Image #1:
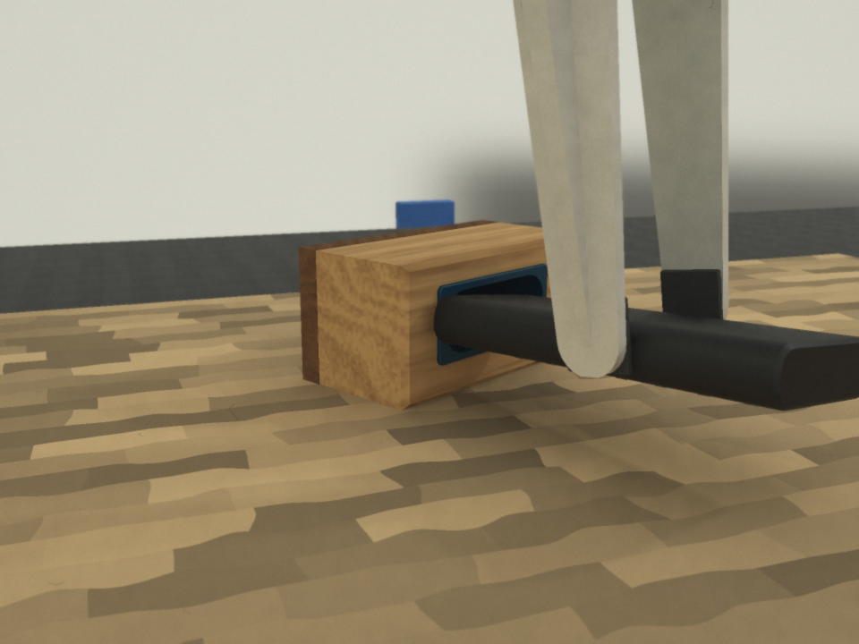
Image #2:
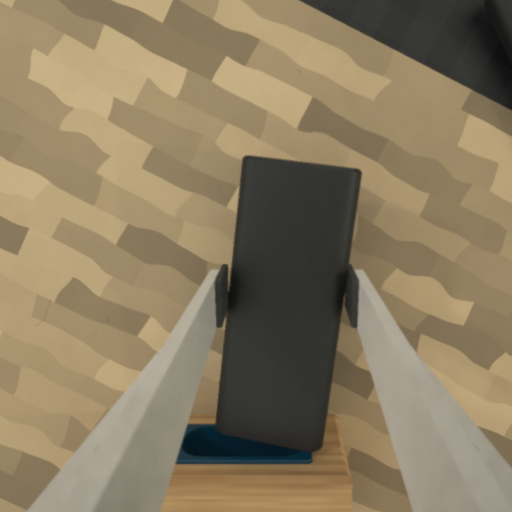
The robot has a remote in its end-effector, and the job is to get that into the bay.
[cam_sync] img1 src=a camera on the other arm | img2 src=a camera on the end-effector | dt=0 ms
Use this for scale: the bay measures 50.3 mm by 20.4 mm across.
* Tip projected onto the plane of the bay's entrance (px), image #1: (477, 315)
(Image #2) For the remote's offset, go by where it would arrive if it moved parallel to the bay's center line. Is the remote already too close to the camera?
Yes
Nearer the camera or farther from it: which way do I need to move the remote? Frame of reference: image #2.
Farther from it.
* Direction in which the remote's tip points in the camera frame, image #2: [-0.12, 0.98, 0.15]
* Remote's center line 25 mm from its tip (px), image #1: (543, 326)
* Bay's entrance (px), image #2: (244, 440)
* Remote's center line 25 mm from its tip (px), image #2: (275, 377)
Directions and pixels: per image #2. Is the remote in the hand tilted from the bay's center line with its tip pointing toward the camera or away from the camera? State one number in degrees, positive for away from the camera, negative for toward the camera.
+5
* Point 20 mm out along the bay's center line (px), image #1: (547, 322)
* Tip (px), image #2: (268, 433)
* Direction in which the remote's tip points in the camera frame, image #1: [-0.64, -0.11, 0.76]
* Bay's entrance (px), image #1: (497, 312)
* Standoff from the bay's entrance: 3.5 mm
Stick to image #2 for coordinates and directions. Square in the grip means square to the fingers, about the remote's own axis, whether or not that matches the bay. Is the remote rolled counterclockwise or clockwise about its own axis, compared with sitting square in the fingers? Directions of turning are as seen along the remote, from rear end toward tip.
Clockwise
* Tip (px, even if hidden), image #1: (485, 317)
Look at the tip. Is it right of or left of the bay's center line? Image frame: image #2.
Right
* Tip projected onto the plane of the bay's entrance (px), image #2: (268, 441)
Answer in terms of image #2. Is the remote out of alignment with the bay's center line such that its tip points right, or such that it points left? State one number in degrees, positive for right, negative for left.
-6
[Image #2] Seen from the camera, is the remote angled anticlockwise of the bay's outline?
No
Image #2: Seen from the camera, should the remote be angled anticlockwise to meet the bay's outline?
Yes
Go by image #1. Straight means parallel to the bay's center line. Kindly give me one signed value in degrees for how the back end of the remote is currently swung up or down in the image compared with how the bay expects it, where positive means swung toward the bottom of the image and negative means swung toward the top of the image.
-2°
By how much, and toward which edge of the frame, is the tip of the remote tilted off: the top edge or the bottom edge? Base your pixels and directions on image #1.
2° toward the bottom edge
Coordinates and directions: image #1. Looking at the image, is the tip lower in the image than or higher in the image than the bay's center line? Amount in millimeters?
Lower, 2.4 mm
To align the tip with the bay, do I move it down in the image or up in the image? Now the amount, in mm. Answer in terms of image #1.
Up, 2.4 mm
